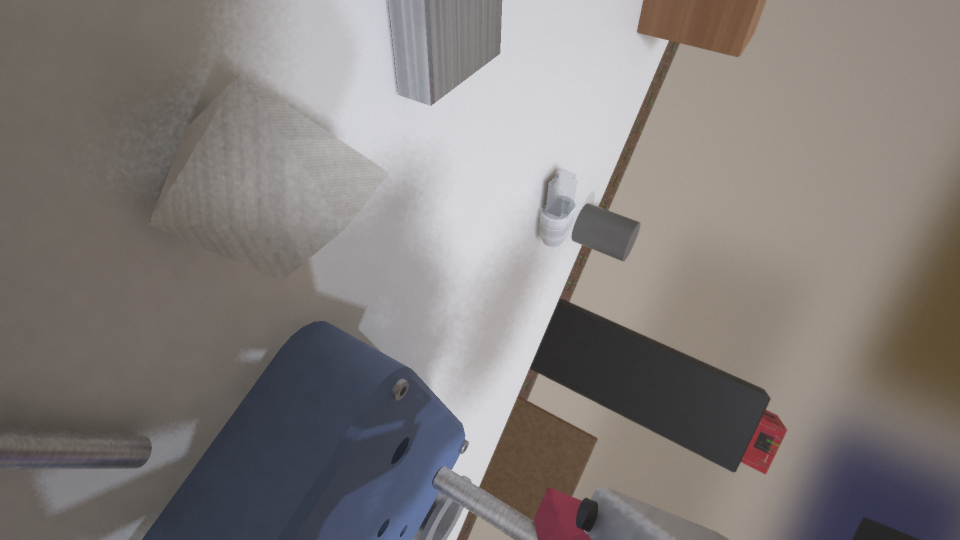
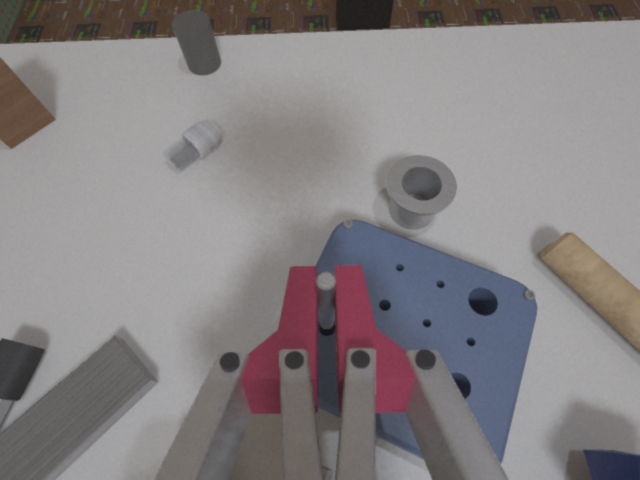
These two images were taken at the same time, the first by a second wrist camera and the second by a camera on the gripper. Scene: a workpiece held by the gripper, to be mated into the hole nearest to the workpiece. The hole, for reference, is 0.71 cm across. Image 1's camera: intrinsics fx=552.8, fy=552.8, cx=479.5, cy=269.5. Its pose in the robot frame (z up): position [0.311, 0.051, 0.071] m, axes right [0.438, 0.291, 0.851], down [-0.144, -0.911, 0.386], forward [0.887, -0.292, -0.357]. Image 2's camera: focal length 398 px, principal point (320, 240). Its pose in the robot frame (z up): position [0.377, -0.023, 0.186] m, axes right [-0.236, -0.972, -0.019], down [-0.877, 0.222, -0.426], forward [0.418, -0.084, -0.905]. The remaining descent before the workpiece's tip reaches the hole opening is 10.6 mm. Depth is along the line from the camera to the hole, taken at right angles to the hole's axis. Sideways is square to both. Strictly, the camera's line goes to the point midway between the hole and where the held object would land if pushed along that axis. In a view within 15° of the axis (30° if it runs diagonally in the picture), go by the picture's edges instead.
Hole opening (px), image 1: (401, 451)
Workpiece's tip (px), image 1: (437, 475)
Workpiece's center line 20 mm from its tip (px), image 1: (513, 523)
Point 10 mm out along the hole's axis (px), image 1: (436, 473)
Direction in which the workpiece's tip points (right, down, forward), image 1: [-0.85, -0.39, 0.36]
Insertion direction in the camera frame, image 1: [-0.85, -0.39, 0.36]
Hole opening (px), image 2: (326, 326)
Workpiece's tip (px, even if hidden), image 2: (326, 322)
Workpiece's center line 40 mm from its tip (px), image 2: (326, 289)
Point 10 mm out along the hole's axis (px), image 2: (326, 321)
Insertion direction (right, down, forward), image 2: [0.02, 0.43, 0.90]
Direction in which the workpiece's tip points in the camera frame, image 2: [0.02, 0.43, 0.90]
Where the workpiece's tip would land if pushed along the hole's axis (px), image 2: (326, 328)
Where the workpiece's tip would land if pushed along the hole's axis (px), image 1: (400, 452)

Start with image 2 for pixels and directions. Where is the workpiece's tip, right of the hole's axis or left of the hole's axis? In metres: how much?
0.0000 m

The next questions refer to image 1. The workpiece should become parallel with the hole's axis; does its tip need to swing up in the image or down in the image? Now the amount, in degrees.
0.0°
